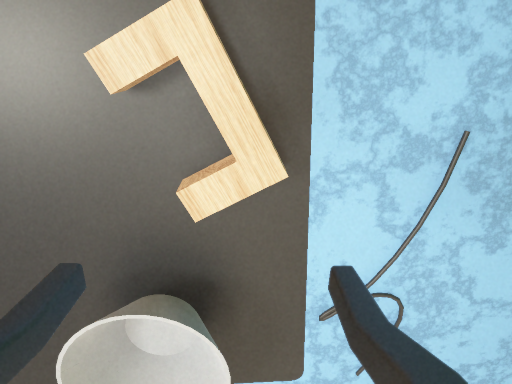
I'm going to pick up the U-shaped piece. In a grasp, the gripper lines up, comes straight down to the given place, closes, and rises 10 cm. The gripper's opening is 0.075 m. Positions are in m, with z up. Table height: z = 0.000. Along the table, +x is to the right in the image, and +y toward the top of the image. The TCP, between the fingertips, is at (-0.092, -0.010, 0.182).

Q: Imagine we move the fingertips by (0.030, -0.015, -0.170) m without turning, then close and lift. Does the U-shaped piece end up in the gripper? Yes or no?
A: No

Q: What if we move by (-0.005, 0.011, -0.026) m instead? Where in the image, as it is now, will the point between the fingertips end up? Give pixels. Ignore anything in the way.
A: (200, 210)

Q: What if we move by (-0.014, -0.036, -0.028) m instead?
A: (187, 308)
